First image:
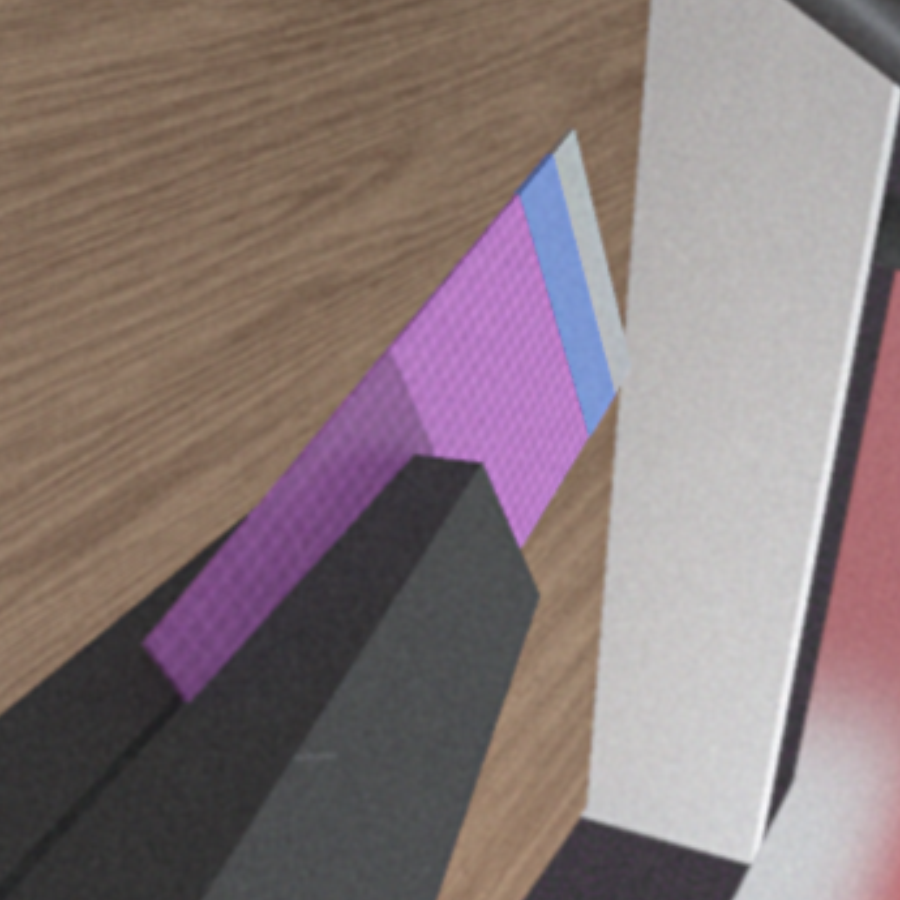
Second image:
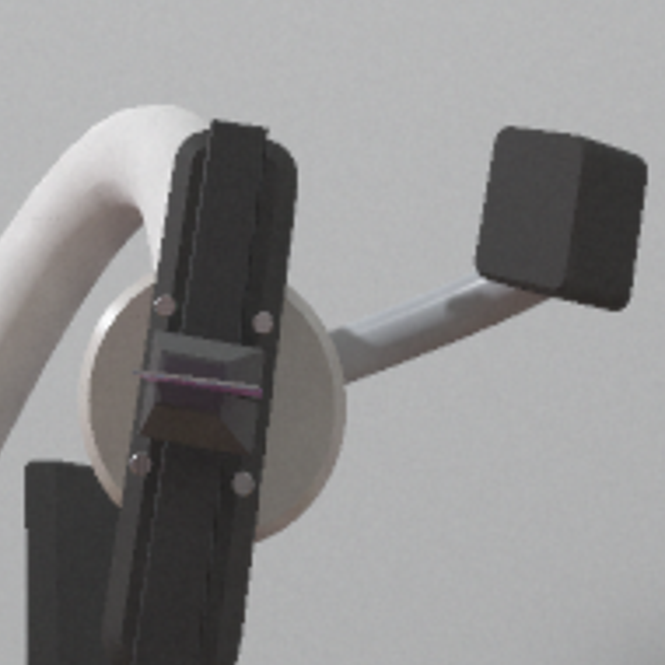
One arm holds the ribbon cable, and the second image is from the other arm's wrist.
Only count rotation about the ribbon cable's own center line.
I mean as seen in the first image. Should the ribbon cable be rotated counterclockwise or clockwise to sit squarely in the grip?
Counterclockwise

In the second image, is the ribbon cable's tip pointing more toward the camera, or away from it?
Toward

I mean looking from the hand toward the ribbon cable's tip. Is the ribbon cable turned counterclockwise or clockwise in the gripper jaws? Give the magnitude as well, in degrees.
Clockwise, 3 deg
